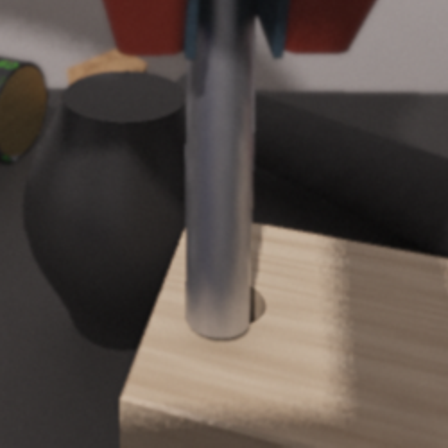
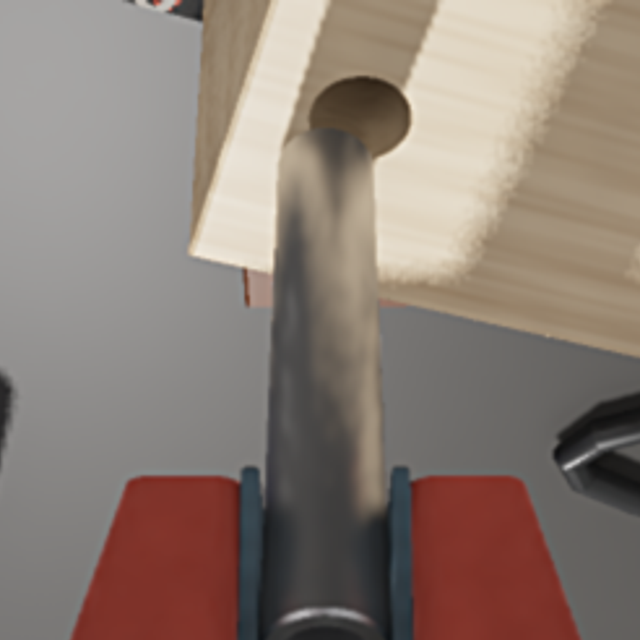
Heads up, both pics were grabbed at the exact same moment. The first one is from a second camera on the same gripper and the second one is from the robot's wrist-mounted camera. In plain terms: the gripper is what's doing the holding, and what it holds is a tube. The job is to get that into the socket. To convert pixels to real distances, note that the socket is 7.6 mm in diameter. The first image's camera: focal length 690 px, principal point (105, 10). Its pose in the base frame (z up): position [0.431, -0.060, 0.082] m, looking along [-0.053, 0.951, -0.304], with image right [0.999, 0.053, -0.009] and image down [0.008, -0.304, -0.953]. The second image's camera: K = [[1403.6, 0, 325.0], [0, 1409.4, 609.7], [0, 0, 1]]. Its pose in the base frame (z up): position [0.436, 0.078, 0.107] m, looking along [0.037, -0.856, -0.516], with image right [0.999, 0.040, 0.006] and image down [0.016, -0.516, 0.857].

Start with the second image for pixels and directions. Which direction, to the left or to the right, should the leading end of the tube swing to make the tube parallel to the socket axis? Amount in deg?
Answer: 0°

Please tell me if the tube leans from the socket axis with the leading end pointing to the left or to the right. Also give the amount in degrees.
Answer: 0°

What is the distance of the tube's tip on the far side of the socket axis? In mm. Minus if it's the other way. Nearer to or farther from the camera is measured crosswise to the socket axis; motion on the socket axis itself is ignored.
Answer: 4

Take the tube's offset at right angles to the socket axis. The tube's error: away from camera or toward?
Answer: Away from the camera.

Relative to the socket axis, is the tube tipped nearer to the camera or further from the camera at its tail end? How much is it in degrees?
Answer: Nearer, 8°
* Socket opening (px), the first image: (233, 301)
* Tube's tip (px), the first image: (216, 318)
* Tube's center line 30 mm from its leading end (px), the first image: (220, 62)
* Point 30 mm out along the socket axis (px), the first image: (246, 70)
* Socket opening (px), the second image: (360, 119)
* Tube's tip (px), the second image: (325, 171)
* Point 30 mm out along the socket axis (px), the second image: (369, 448)
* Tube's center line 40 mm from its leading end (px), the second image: (325, 577)
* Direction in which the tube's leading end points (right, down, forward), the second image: [0.00, -0.77, 0.63]
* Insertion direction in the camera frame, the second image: [-0.01, -0.86, 0.52]
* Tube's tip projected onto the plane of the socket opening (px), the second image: (325, 161)
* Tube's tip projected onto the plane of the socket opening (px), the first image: (216, 325)

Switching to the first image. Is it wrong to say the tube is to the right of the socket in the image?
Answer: Yes

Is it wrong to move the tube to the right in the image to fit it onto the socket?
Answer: No
